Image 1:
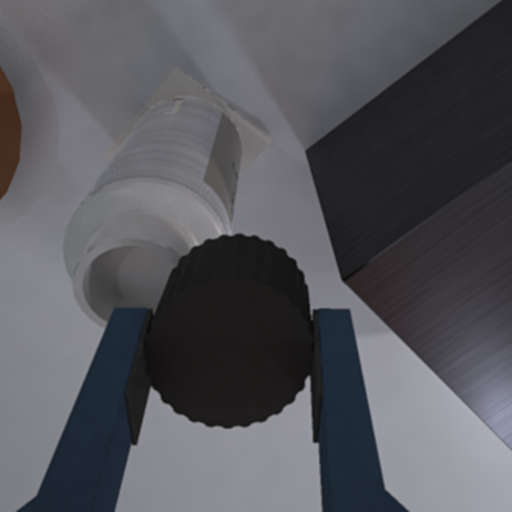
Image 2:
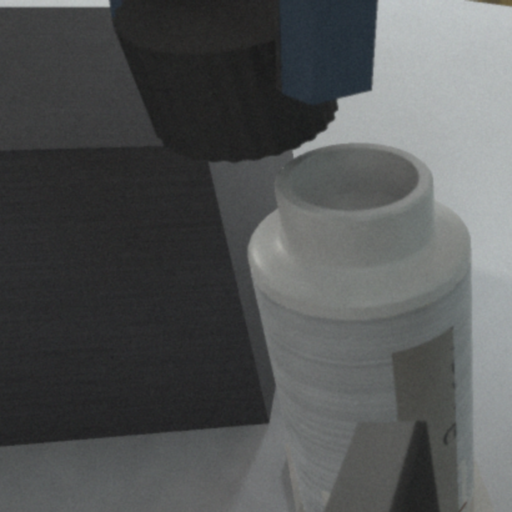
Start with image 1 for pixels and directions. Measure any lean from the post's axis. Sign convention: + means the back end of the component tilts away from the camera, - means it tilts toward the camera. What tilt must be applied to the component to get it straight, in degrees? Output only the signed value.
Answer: +6
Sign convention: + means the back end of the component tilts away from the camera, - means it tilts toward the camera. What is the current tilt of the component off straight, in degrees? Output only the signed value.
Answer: -6
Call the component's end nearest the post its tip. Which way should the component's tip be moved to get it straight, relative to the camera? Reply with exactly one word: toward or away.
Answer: toward
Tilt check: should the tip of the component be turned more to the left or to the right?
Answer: left
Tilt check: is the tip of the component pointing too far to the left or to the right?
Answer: right
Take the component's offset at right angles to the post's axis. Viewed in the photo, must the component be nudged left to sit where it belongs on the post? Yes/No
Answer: Yes
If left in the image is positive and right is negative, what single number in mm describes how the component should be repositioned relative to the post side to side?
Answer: +27 mm
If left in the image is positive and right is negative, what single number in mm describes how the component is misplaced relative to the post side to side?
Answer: -27 mm
